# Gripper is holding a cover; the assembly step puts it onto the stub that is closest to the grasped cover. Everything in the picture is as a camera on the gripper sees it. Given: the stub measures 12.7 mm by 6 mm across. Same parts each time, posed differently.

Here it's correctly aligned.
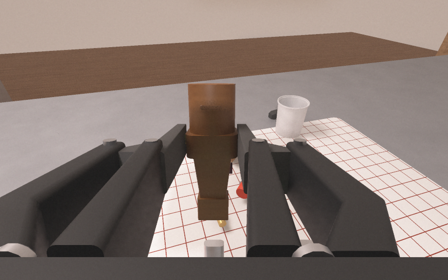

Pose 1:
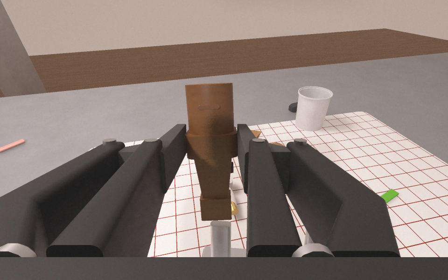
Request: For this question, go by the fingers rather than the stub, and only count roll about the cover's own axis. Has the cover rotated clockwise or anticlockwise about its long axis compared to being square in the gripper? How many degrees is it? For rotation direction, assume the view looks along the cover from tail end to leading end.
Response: 0°
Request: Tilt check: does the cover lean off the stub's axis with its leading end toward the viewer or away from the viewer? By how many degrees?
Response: 0°
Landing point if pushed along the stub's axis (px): (216, 223)

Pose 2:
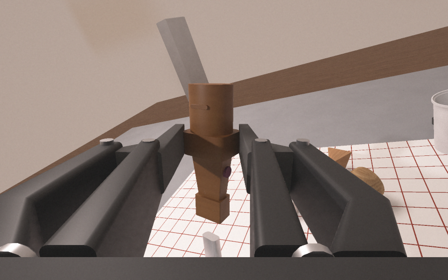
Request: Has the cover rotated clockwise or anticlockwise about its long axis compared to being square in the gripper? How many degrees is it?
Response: 32° clockwise
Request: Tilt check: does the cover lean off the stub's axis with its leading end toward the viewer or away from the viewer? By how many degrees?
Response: 7° away
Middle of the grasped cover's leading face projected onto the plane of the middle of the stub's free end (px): (215, 239)

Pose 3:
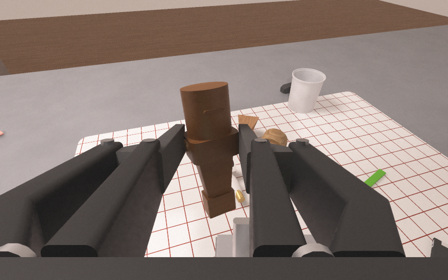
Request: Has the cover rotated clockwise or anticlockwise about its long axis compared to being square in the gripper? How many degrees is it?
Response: 25° anticlockwise
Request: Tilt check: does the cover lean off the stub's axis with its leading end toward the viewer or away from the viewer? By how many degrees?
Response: 1° away
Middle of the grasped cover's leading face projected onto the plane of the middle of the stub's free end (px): (220, 219)

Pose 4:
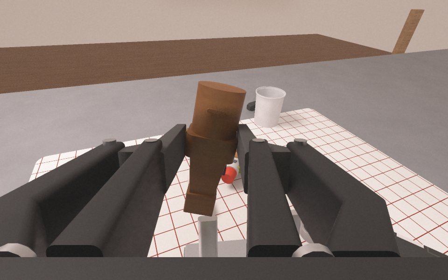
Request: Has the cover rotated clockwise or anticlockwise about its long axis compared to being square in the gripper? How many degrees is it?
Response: 1° clockwise
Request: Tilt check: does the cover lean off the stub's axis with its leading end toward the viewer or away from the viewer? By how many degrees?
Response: 8° away
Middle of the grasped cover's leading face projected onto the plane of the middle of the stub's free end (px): (198, 220)

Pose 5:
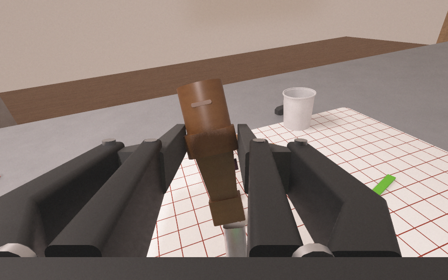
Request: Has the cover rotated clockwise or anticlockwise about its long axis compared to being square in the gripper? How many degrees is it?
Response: 1° clockwise
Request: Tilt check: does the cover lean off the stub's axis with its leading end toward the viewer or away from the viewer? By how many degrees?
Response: 5° toward
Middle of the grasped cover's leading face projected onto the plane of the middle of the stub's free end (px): (230, 225)
